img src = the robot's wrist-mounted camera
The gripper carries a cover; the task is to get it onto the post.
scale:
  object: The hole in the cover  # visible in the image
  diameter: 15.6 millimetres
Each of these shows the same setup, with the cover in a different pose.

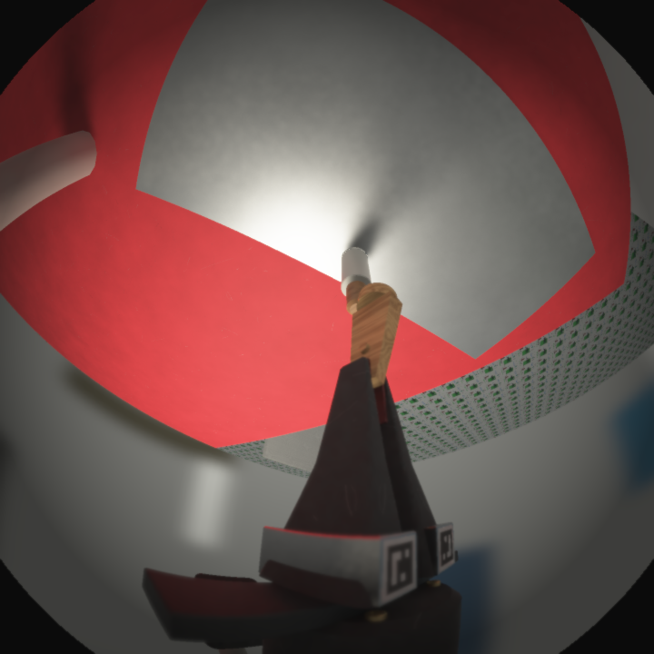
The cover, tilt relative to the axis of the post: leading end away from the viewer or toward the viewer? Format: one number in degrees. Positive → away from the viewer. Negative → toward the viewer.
5
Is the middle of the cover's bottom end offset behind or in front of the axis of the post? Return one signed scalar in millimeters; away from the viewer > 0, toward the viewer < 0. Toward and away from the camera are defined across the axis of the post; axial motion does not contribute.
-8.5
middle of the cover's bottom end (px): x=378, y=299
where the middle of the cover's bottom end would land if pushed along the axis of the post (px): x=377, y=296
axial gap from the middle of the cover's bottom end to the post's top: 2.3 mm

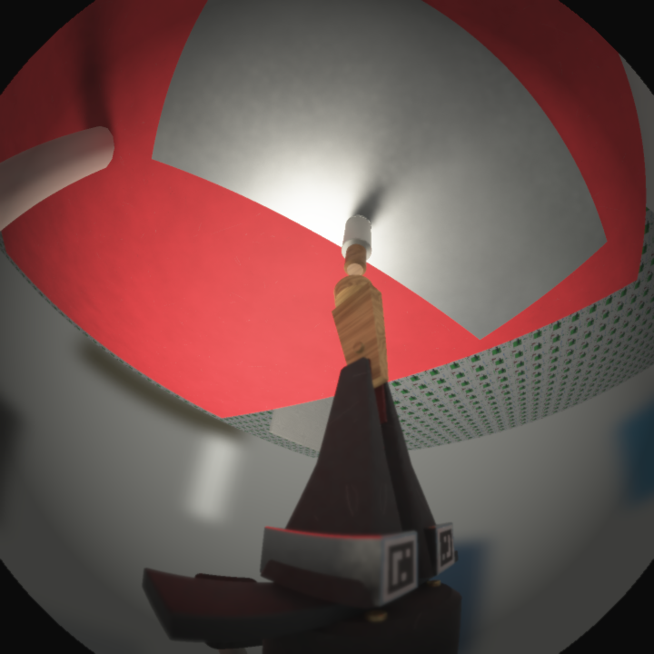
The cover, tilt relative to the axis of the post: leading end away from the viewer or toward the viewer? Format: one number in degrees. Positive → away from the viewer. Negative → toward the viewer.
3
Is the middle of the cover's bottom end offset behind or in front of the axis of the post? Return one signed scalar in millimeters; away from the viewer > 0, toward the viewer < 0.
-0.1
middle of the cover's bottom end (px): x=353, y=290
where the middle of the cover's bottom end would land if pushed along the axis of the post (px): x=355, y=270
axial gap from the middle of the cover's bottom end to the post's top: 20.2 mm

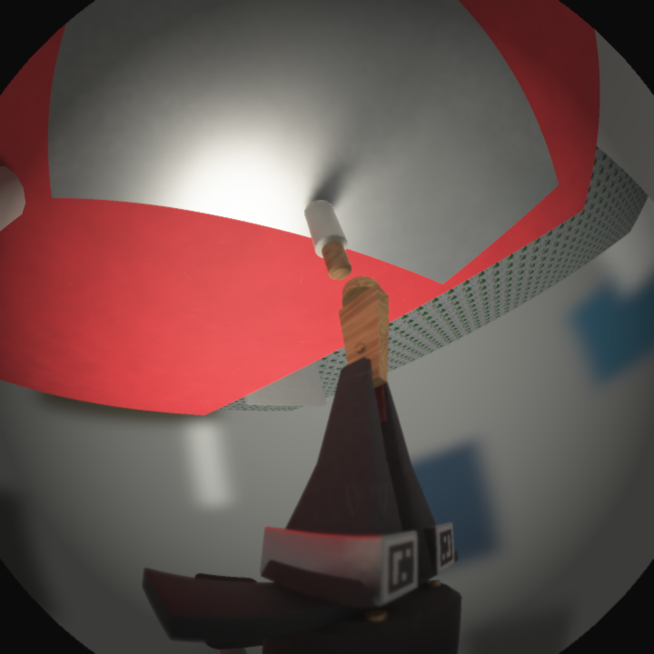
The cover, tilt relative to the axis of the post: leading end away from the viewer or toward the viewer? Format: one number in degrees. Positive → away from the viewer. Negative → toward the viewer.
22
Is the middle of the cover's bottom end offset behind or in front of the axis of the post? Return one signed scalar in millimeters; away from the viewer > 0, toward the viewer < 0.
6.3
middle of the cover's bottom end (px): x=361, y=292
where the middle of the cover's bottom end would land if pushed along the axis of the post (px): x=355, y=275
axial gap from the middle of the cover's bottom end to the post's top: 12.5 mm

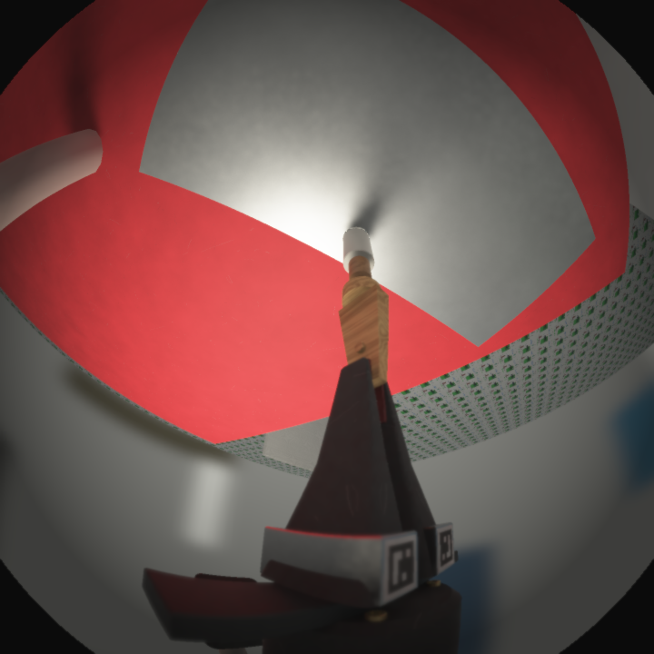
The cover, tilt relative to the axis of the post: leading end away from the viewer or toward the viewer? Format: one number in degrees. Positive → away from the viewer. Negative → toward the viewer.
0
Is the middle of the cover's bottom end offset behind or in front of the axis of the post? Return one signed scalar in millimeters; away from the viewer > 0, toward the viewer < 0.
0.0
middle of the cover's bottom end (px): x=361, y=292
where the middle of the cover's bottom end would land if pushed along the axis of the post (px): x=360, y=282
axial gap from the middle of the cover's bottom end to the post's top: 9.8 mm

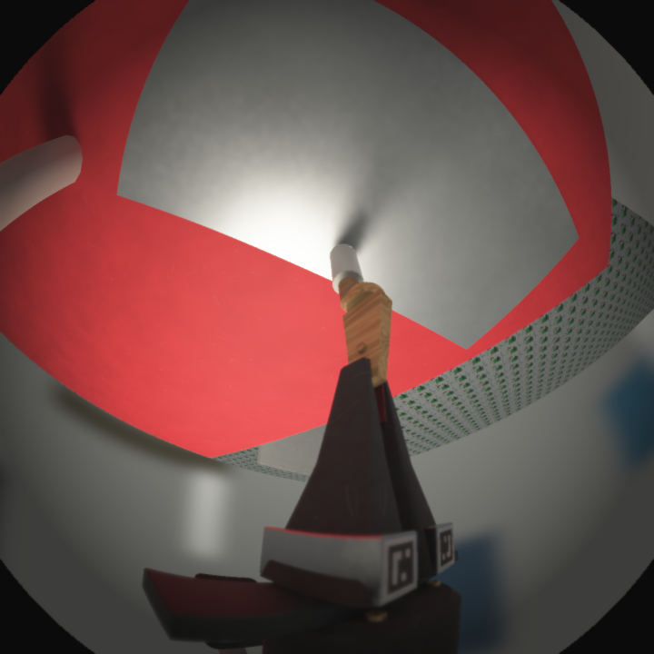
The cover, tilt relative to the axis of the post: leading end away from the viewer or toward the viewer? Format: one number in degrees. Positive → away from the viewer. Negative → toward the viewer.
6
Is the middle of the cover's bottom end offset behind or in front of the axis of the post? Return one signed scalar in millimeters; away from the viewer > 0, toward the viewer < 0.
-4.8
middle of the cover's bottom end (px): x=366, y=298
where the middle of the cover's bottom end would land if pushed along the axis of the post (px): x=365, y=296
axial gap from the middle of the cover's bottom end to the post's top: 1.9 mm

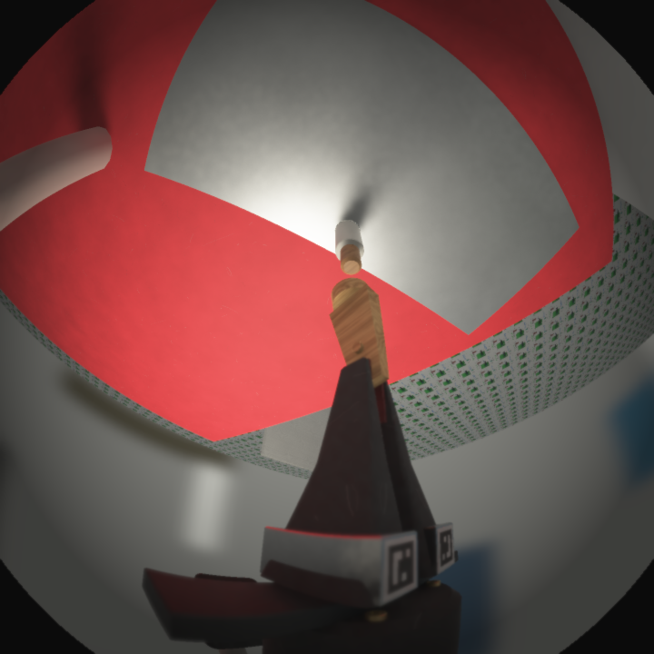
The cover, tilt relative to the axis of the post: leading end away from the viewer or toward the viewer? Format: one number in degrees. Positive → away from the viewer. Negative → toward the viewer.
1
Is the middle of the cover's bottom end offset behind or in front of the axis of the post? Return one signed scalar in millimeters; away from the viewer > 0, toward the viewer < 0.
0.8
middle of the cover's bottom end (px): x=350, y=294
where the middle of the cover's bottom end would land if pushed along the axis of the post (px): x=348, y=268
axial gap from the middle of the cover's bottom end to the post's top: 28.5 mm

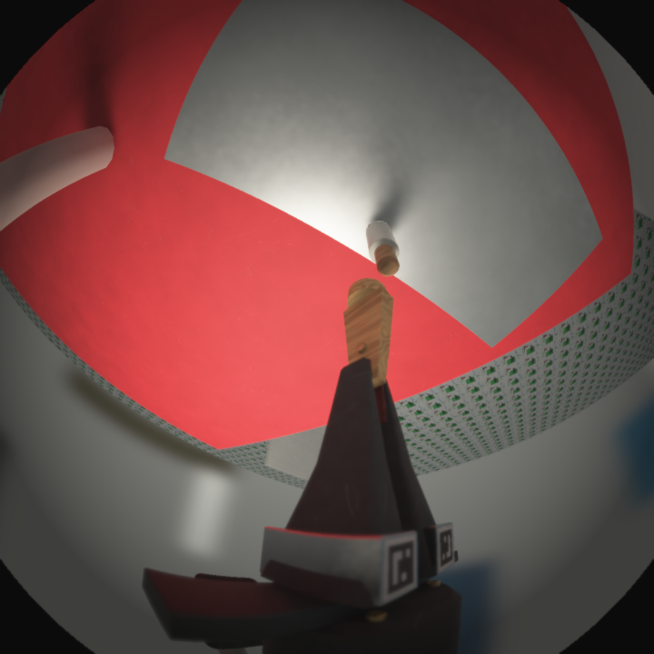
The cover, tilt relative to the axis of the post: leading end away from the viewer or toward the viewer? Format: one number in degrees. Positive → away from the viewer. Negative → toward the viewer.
-1
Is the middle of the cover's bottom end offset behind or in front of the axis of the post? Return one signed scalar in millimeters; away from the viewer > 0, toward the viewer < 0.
5.3
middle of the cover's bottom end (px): x=367, y=294
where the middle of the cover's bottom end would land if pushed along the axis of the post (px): x=366, y=279
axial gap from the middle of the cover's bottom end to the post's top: 16.9 mm
